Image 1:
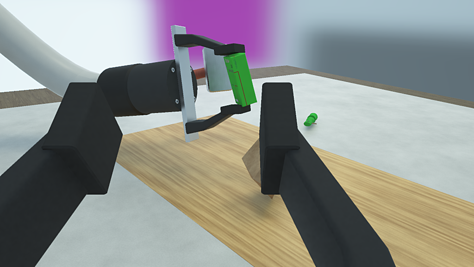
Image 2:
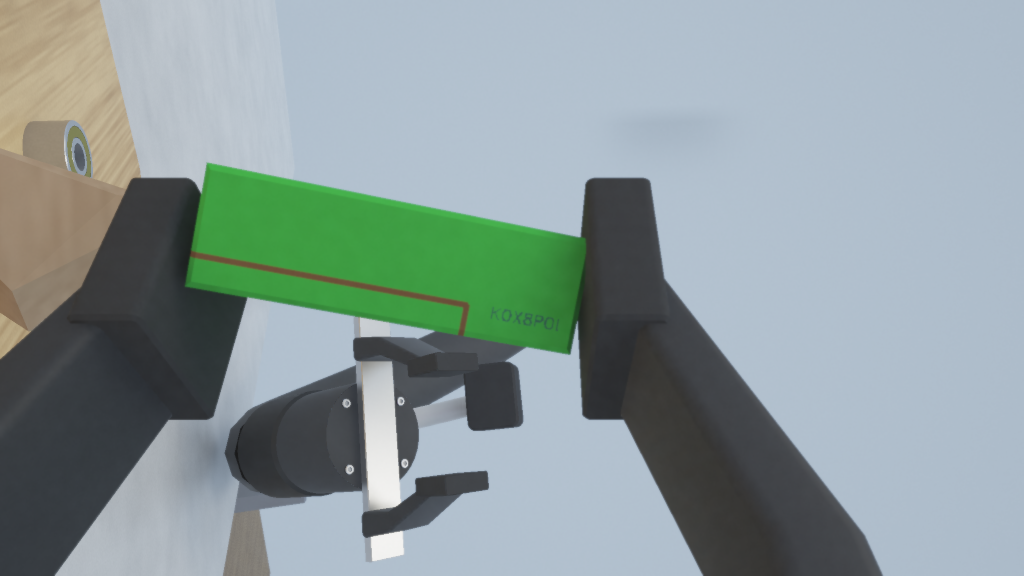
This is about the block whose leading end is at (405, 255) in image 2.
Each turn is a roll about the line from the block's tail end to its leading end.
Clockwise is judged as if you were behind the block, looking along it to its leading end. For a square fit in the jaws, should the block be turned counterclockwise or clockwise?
Counterclockwise

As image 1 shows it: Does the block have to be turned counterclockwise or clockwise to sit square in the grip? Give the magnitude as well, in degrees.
11.2 degrees clockwise
